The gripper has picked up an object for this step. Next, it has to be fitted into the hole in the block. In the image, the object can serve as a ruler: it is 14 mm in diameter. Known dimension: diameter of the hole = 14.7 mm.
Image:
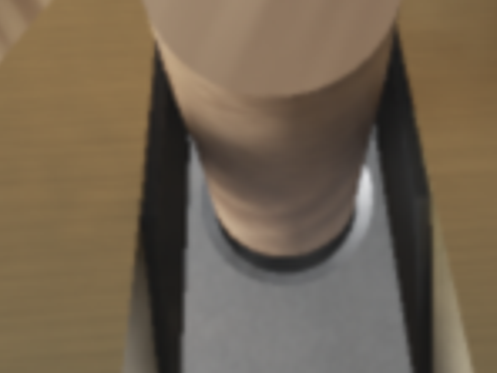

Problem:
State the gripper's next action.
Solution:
It's lined up and straight, so guide it straight in.
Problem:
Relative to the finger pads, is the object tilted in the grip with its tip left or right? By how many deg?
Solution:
0°
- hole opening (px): (286, 198)
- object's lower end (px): (285, 179)
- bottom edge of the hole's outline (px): (285, 272)
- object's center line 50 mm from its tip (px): (277, 45)
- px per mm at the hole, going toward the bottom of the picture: 9.9
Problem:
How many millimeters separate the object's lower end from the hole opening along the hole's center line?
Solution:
Unclear when looking along the axis: roughly 1 to 17 mm. A look from the side would help.
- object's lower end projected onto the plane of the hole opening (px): (286, 199)
